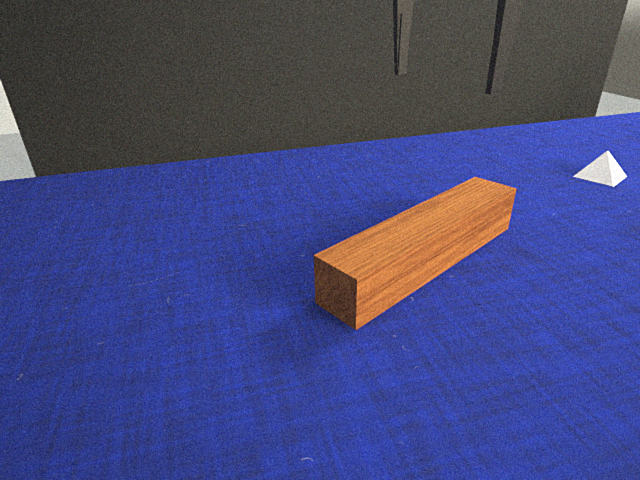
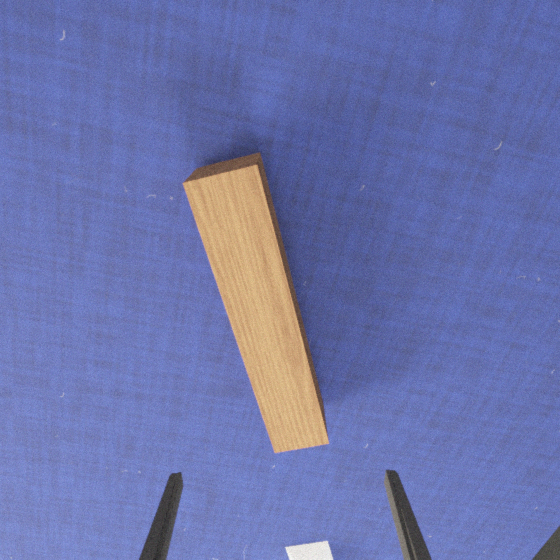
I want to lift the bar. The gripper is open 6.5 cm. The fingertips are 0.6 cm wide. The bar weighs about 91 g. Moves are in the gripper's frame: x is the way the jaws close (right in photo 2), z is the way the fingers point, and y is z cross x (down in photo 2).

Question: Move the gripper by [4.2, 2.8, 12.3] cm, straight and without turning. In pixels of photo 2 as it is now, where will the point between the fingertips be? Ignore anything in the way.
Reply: [349, 336]

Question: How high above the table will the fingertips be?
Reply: -1.6 cm

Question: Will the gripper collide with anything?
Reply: Yes

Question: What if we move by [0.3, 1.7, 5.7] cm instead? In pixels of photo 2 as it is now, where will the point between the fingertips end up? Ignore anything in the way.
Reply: [288, 396]

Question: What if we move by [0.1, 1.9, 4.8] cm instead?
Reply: [284, 413]

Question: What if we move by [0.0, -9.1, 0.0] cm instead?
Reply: [279, 200]

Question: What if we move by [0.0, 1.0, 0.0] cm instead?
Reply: [283, 497]
